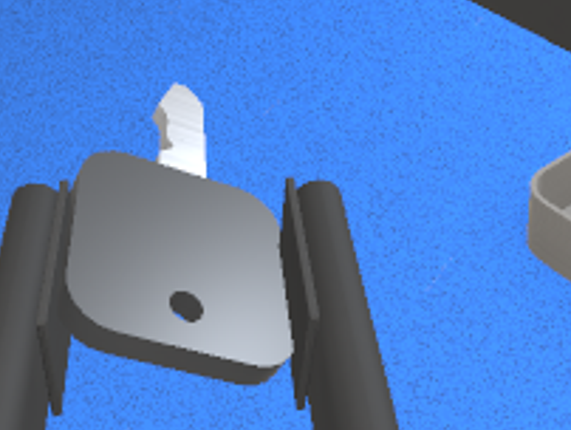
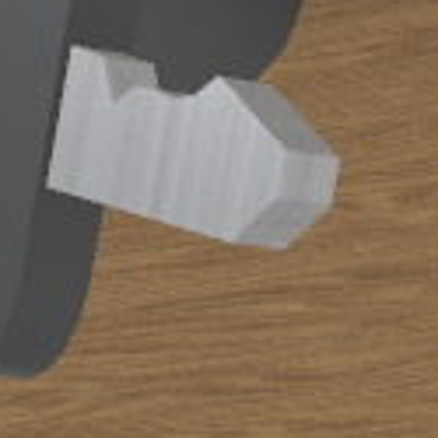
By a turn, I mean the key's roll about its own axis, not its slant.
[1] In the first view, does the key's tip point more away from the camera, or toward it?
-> away
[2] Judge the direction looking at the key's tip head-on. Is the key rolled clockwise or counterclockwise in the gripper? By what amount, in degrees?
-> counterclockwise, 24 degrees
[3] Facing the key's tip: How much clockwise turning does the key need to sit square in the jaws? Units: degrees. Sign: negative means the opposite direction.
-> 24
